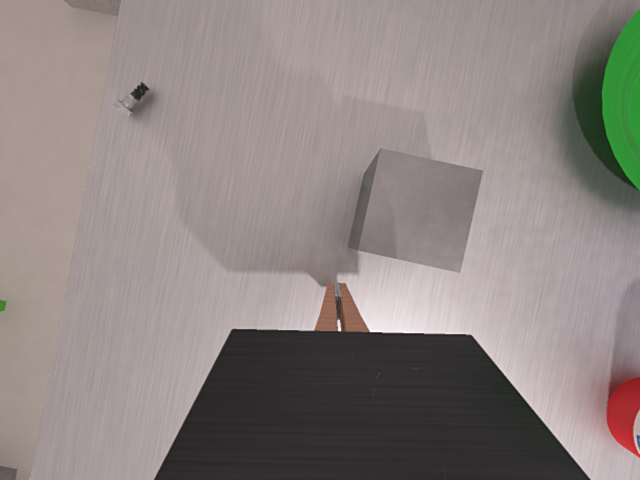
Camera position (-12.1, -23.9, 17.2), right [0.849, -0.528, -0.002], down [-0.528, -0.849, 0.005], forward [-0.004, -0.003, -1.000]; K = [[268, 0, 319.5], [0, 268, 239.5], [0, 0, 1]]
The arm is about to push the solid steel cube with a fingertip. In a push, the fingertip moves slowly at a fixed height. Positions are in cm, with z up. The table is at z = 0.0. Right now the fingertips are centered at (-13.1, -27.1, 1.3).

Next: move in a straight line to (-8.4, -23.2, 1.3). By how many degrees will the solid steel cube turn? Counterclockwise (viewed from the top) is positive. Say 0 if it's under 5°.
-47
